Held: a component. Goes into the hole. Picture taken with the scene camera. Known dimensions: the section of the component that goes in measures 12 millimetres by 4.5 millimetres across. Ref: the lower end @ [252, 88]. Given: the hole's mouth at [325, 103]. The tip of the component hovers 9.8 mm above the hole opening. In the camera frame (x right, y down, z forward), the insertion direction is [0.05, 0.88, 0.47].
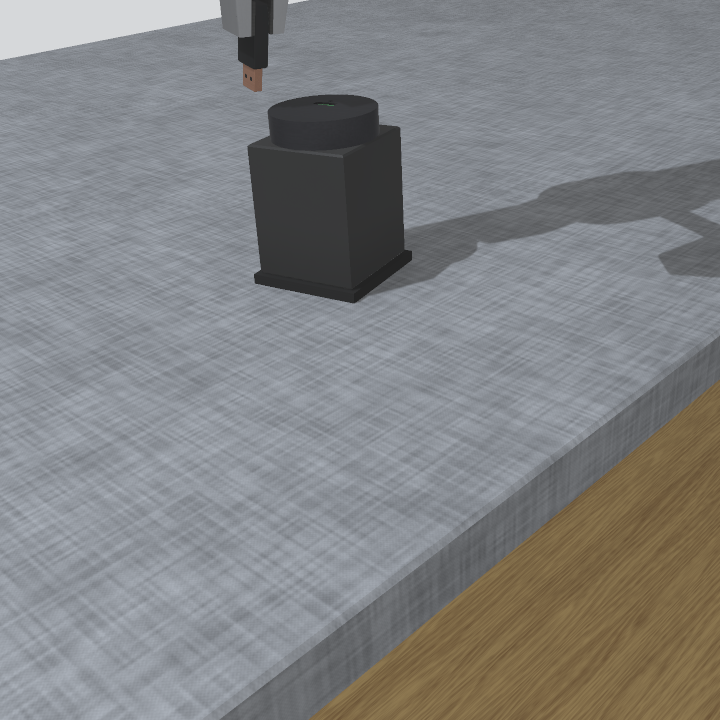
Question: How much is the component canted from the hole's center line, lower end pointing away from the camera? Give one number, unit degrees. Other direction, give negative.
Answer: 5
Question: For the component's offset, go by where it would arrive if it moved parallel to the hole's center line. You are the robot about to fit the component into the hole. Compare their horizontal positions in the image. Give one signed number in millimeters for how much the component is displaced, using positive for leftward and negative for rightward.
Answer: +36 mm
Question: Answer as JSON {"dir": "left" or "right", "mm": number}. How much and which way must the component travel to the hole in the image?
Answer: {"dir": "right", "mm": 36}
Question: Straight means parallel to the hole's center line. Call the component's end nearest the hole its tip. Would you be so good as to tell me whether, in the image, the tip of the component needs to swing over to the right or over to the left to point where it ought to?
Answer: It needs to swing 7° over to the right.
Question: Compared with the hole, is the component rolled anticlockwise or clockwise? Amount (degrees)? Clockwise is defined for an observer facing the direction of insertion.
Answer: clockwise, 24°
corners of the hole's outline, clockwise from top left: [312, 103], [317, 101], [337, 103], [332, 105]
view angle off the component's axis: 73°
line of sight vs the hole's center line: 77°
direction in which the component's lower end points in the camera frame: [-0.08, 0.84, 0.54]
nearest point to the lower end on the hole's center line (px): [323, 84]
